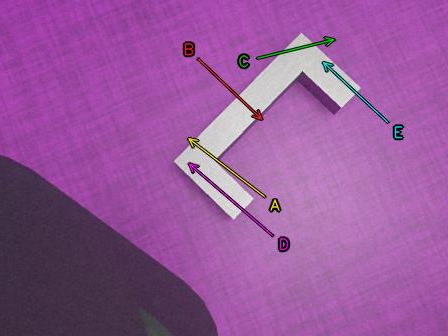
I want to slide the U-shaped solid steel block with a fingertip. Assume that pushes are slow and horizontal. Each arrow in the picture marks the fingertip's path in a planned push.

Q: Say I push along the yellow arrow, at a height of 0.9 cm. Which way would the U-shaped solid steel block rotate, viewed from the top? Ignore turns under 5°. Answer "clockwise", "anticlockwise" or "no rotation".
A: clockwise

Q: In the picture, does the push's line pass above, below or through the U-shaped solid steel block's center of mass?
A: Below it

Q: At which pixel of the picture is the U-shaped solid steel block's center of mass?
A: (258, 119)
